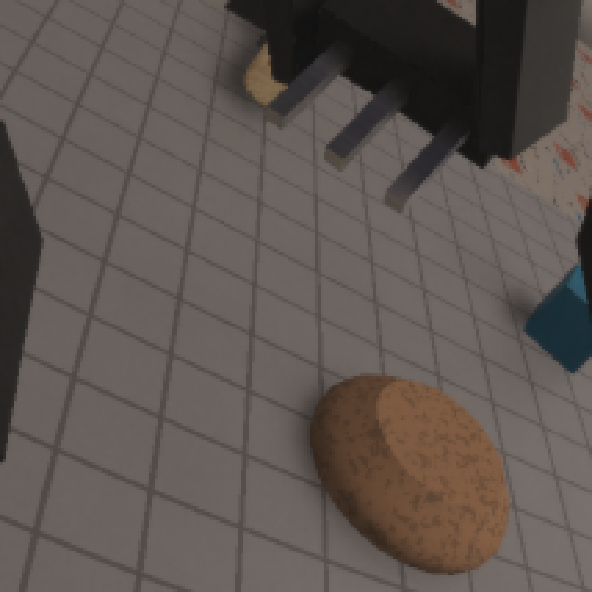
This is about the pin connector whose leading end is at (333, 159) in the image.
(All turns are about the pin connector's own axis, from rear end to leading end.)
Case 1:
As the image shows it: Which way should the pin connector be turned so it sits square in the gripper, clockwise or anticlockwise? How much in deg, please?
25.3° anticlockwise
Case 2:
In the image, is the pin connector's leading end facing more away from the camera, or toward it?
toward
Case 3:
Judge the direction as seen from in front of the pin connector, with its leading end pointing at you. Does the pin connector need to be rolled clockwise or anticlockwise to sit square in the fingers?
anticlockwise
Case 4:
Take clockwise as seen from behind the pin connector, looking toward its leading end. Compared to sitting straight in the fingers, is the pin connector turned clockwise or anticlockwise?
anticlockwise
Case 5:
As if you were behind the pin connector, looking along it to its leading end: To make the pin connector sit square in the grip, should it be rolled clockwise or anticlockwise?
clockwise
